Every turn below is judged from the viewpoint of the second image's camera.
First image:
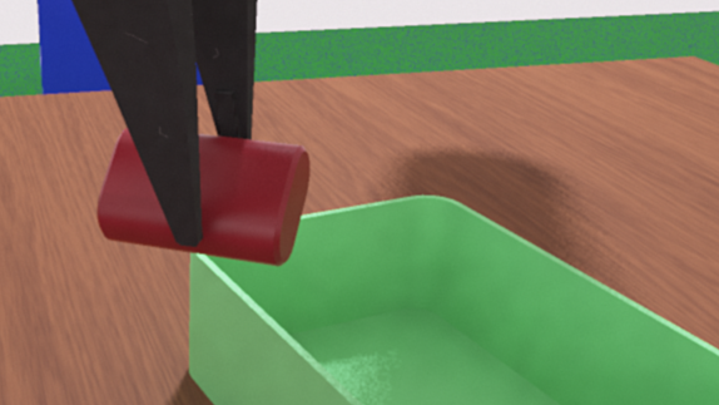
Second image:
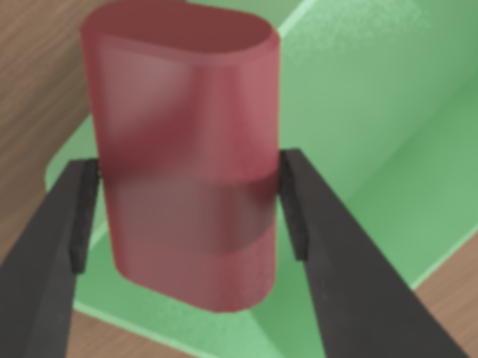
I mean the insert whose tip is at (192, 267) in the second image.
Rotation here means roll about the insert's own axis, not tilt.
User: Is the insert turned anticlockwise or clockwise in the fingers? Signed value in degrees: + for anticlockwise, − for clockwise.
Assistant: -31

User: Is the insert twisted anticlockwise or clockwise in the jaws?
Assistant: Clockwise
